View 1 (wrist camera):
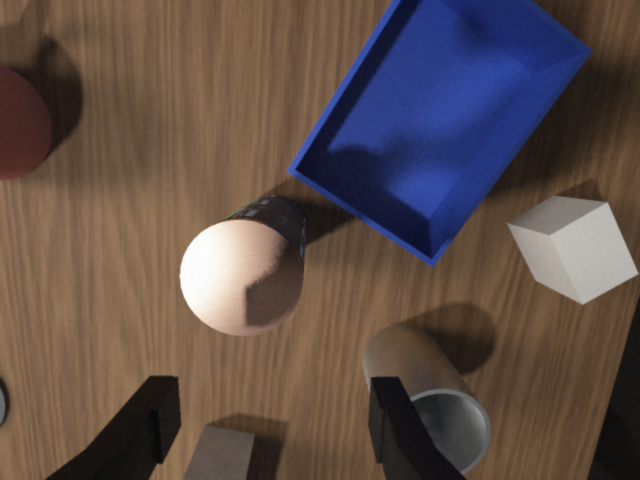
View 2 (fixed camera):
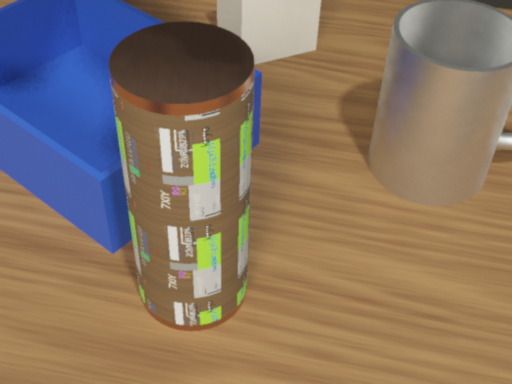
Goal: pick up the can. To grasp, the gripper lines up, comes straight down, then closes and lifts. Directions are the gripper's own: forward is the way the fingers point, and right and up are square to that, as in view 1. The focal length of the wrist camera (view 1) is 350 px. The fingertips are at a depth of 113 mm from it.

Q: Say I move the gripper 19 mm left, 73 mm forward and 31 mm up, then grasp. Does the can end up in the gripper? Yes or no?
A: Yes

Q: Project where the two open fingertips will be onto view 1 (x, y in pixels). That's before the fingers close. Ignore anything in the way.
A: (191, 252) and (312, 254)
